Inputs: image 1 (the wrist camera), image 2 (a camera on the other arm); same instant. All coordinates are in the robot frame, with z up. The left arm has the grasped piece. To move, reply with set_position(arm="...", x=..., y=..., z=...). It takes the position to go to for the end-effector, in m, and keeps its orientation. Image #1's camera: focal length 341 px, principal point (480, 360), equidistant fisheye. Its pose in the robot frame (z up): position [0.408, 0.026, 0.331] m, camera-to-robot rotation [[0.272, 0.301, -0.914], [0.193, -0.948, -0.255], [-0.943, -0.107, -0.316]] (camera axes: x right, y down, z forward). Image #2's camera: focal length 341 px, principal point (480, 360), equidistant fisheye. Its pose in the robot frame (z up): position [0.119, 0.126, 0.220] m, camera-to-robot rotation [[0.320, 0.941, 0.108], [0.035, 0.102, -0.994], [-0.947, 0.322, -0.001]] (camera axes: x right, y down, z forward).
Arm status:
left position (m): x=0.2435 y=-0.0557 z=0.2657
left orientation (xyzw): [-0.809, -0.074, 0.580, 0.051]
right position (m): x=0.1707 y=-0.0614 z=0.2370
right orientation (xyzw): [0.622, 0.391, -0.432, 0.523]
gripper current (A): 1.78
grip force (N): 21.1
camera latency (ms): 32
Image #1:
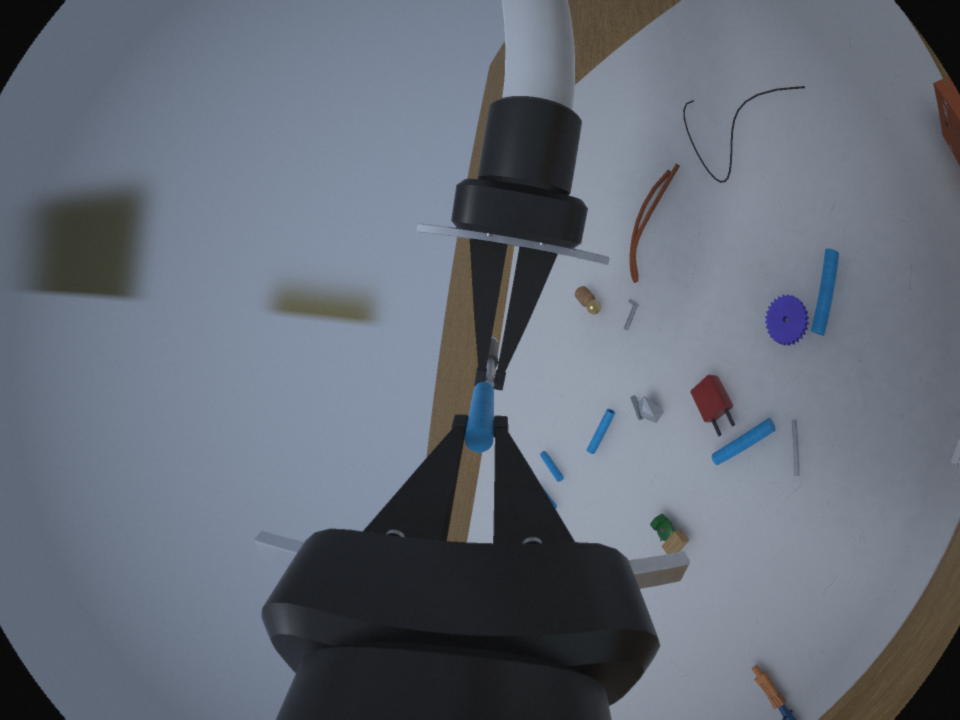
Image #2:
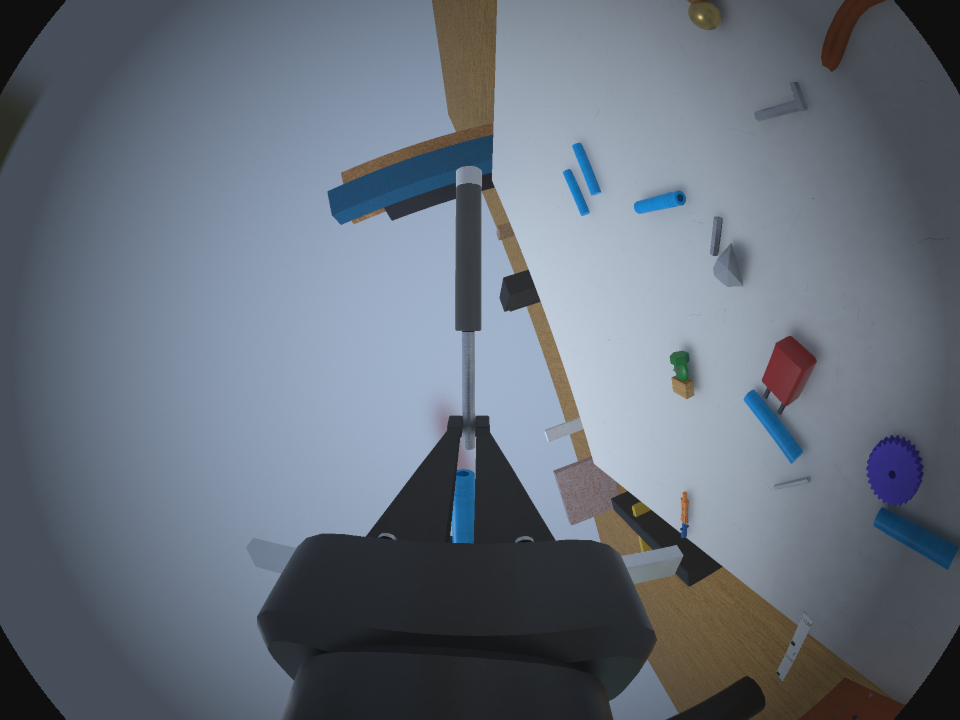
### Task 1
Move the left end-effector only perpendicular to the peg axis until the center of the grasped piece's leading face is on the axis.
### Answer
set_position(arm="left", x=0.2447, y=-0.0555, z=0.2622)
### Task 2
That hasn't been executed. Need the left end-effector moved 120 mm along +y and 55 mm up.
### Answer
set_position(arm="left", x=0.2435, y=0.0643, z=0.3207)
